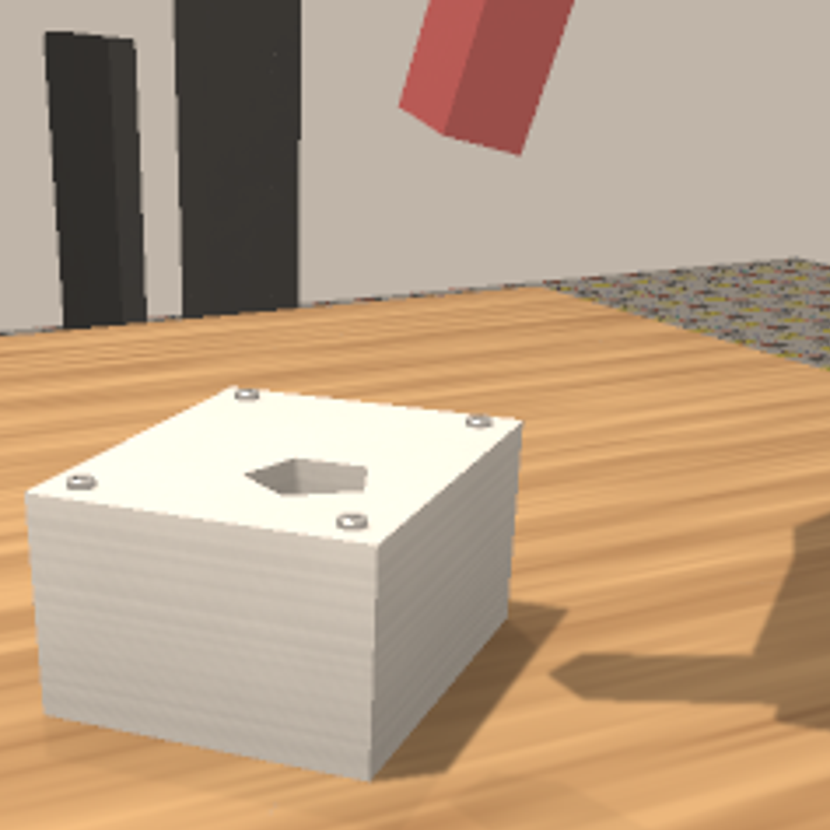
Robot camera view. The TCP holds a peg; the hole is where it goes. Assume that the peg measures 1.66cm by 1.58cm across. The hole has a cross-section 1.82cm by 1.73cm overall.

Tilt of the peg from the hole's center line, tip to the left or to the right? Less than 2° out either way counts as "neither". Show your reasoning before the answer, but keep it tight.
Tip at (465, 129)
10 mm back along its center line: (494, 41)
If it were straight, that would be at (471, 36)
The difference has a component of 22.9 px to the right
At about 8.42 px/mm, that's 22.9 / 8.42 = 2.7 mm
Its top leans asin(2.7 / 10) = 16° that way, so its tip points to the left
Final answer: left
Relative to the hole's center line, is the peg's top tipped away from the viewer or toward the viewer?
toward
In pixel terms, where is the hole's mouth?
(310, 477)
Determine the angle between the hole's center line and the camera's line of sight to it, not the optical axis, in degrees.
73°
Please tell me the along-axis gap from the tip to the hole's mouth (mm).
43.9 mm
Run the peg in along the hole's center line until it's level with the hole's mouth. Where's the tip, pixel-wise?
(445, 480)
